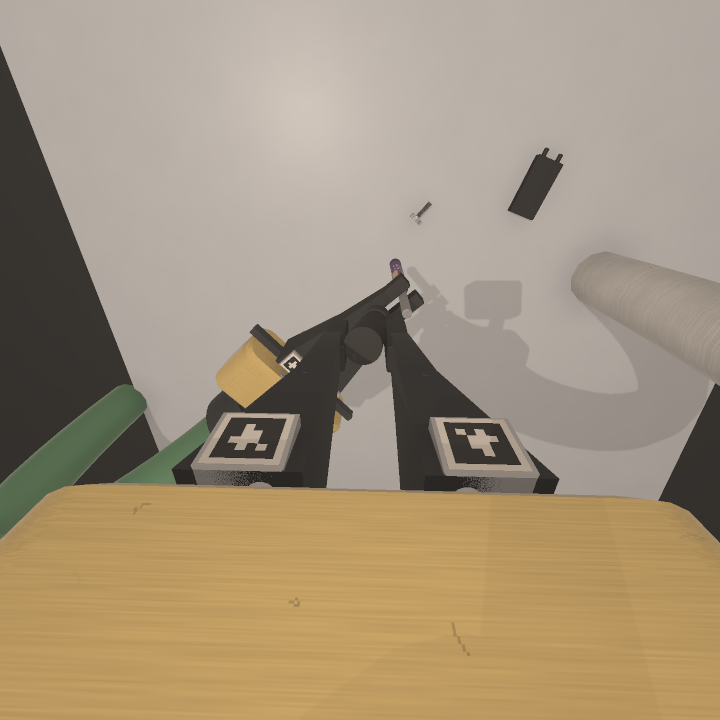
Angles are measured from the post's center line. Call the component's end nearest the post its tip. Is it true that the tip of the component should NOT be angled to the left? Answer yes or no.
no
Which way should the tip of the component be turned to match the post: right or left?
Left
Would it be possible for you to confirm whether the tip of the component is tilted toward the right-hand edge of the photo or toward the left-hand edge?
It is tilted toward the right-hand edge.
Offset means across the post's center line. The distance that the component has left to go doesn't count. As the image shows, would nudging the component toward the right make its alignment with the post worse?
No
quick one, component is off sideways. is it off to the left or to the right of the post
to the left
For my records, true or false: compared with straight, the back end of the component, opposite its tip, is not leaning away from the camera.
True
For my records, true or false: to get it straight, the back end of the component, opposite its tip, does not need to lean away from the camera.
False
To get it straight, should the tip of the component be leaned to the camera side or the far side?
Lean it 13° to the camera side.
